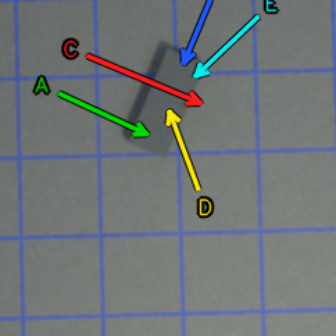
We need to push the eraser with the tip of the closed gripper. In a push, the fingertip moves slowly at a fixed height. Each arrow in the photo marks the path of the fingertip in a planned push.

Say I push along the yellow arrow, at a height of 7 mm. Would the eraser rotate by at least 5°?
Yes.
